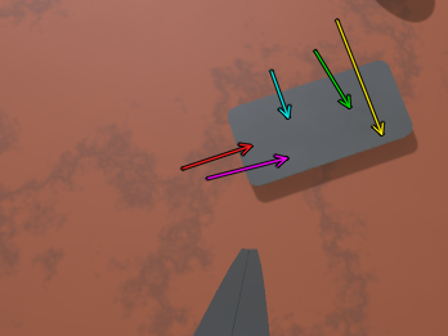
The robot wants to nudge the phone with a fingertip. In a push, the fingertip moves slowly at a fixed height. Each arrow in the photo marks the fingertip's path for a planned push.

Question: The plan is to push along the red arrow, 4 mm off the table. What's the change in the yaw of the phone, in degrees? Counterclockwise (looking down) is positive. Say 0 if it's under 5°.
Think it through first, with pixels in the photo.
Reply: The push goes from [182, 168] to [250, 146].
In the photo, it goes mostly right.
The center of mass is at [319, 122].
The push's line passes through the center of mass.
Pushing right, through the center of mass, slides it with almost no turn.
Answer: 0
